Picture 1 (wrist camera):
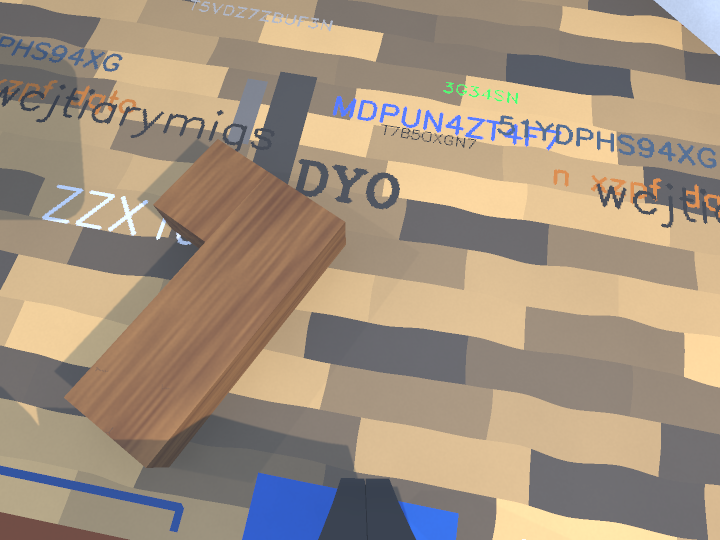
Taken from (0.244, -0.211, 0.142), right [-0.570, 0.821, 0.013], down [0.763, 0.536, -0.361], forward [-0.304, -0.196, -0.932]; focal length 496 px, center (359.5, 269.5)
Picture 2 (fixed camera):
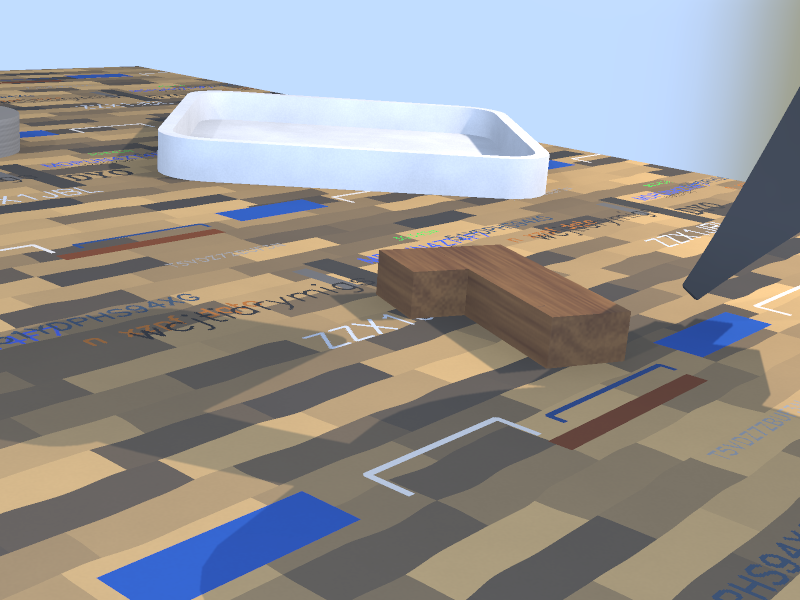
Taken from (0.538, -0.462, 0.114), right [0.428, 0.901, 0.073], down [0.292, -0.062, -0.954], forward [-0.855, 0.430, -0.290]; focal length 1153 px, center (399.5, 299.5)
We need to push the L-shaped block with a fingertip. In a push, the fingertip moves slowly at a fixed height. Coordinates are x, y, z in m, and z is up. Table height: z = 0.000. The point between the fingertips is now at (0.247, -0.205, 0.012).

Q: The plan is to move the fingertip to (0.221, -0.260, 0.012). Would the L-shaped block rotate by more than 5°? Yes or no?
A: Yes

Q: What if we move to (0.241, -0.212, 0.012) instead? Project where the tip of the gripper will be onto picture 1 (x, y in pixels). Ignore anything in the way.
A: (358, 449)

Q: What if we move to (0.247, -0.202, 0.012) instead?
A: (377, 498)
